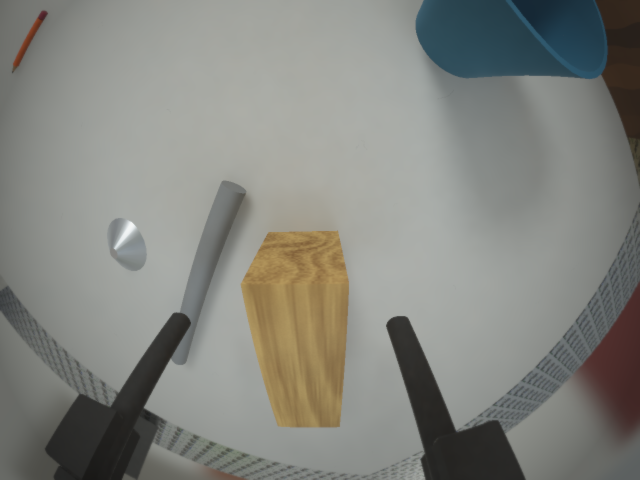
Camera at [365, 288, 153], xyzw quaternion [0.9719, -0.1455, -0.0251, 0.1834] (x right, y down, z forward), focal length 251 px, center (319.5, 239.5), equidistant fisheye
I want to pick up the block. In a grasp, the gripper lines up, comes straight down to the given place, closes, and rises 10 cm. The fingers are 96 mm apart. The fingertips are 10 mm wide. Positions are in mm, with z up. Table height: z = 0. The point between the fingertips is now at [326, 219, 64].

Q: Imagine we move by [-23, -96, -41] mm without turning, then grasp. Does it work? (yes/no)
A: yes

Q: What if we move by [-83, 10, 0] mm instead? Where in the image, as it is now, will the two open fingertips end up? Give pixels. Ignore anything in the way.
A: [99, 320] and [220, 341]
